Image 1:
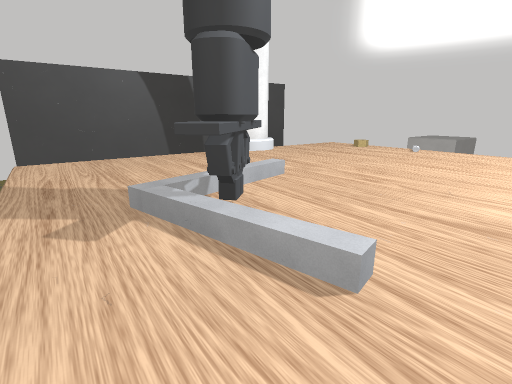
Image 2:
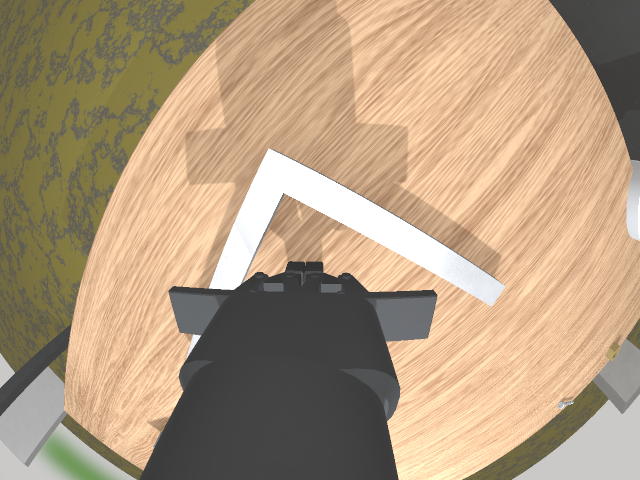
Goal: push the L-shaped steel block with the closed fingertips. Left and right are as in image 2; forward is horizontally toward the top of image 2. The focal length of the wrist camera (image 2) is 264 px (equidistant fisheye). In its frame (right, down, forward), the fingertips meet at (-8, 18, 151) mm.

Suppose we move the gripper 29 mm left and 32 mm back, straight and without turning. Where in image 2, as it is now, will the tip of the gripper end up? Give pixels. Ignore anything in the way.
(261, 316)

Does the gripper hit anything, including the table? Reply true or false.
false

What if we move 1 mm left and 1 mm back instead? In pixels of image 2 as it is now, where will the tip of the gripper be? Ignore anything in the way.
(304, 273)

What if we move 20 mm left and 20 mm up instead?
(265, 286)

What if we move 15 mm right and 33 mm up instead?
(333, 299)
